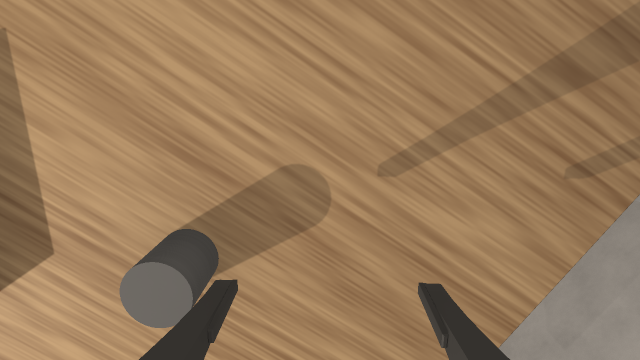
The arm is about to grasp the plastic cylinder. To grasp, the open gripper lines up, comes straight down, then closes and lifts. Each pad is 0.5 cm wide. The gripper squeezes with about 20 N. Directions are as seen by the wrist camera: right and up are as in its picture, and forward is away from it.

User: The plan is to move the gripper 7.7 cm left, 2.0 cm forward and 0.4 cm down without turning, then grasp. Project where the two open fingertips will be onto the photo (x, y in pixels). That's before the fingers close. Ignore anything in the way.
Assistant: (70, 280) and (225, 282)

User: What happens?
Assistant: It's held firmly, and lifts cleanly.

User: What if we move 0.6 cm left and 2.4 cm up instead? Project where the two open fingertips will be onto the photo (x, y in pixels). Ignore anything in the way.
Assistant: (222, 222) and (402, 224)

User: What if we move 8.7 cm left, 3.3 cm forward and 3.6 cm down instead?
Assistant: (67, 340) and (211, 343)

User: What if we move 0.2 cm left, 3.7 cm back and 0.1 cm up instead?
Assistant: (203, 317) and (447, 321)
